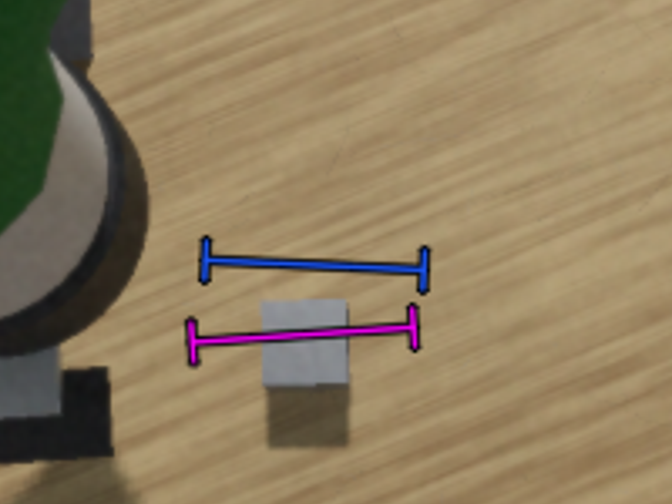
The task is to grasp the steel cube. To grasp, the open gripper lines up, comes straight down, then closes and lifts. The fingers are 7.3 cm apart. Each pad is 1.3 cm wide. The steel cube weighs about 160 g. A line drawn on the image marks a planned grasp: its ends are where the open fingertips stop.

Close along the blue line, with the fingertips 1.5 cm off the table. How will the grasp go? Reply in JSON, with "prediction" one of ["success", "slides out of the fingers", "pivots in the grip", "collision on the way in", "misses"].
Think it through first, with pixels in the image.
Open fingertips: [205, 260] and [423, 270]
Way in: clear.
Between the pads: nothing. They close 0.6 cm to the side of it.
Answer: {"prediction": "misses"}
